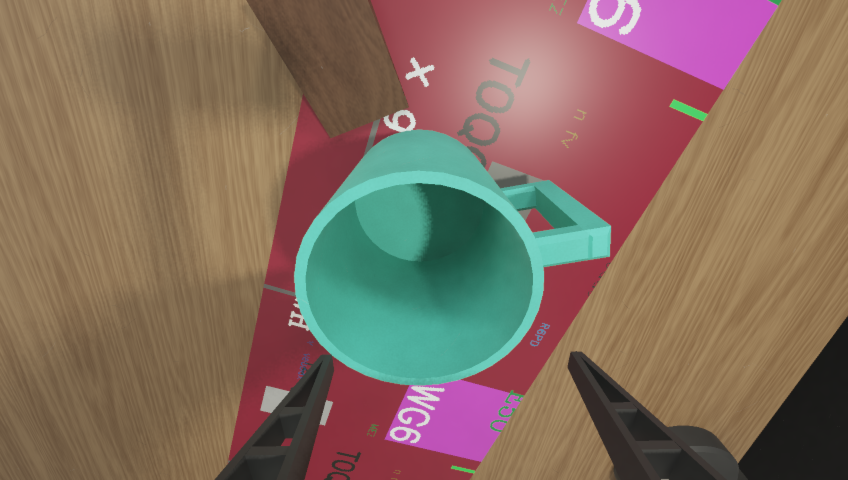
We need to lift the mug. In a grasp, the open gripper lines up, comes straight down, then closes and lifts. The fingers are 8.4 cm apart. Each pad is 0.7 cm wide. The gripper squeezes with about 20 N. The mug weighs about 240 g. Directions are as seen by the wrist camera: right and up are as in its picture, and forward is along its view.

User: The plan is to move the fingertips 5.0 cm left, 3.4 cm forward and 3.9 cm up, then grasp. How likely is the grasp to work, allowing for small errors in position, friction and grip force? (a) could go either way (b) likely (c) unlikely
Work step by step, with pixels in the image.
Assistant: Open fingertips: [242, 250] and [427, 248]
Their height above the table: 5.0 cm
Way in: clear.
The fingers overlap it by 4.7 cm from their tips.
Width at the pads: 0.5 cm
Once gripped, the pads press on it about 5° from head-on.
Weight: about 240 g
Center of mass: [432, 226], 4.4 cm horizontally from the middle of where it's gripped
The pads can hold that.
Answer: b

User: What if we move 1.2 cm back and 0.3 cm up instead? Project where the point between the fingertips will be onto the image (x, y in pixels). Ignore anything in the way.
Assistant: [454, 364]

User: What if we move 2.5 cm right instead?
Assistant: [522, 360]

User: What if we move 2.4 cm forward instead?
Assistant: [446, 341]
